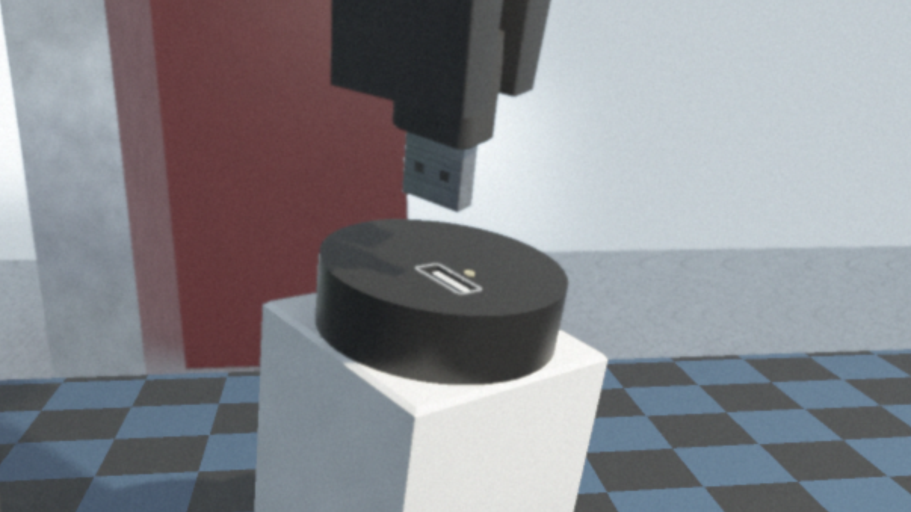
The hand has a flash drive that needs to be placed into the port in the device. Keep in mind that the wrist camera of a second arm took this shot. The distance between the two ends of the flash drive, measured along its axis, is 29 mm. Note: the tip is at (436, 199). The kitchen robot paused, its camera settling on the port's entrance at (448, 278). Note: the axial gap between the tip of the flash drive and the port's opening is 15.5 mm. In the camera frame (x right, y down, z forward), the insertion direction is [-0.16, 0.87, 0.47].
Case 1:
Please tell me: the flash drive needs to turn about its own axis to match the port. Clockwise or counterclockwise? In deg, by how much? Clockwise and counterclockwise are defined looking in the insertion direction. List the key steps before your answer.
Across its tip, its midline runs from (409, 189) to (465, 210)
Matched to the port, that would run from (415, 187) to (458, 212)
So it's rolled about 16° counterclockwise
So: Clockwise, 16°

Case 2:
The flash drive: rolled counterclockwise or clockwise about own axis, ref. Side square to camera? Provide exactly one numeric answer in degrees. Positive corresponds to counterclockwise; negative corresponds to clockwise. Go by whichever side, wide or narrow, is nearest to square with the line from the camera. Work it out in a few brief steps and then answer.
Across its tip, its midline runs from (409, 189) to (465, 210)
Square to the camera, that would run from (402, 196) to (471, 203)
So it's rolled about 34° clockwise
So: -34

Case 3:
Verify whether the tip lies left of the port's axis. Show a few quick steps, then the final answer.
Tip at (436, 199), port at (448, 278)
Gap along the axis ≈ 15.5 mm
Pushed straight in, it lands at (426, 281)
Its miss has a component of 21.1 px left
Scale that way ≈ 5.5 px/mm
Offset = 21.1 / 5.5 = 3.8 mm
So: Yes

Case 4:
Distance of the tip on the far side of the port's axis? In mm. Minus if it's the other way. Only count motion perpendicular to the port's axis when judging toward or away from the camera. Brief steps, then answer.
Tip at (436, 199), port at (448, 278)
Gap along the axis ≈ 15.5 mm
Pushed straight in, it lands at (426, 281)
Its miss has a component of 6.2 px toward the camera
Scale that way ≈ 2.06 px/mm
Offset = 6.2 / 2.06 = 3.0 mm
So: -3.0

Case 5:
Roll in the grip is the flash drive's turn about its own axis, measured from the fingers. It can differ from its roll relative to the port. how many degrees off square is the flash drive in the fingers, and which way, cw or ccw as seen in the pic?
11° cw

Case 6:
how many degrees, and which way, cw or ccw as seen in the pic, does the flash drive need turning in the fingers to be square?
11° ccw

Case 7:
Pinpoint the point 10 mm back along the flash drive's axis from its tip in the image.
(441, 144)

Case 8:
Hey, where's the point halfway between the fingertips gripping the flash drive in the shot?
(438, 87)

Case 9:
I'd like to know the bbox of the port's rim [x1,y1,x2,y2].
[417, 264, 479, 293]

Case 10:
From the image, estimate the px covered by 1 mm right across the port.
5.4

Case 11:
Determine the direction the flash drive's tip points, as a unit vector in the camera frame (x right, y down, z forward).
[-0.12, 0.82, 0.55]

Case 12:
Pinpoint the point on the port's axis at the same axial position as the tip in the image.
(459, 197)

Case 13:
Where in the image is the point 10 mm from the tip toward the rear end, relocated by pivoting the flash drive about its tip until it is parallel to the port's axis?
(443, 142)

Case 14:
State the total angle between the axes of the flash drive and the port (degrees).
6°
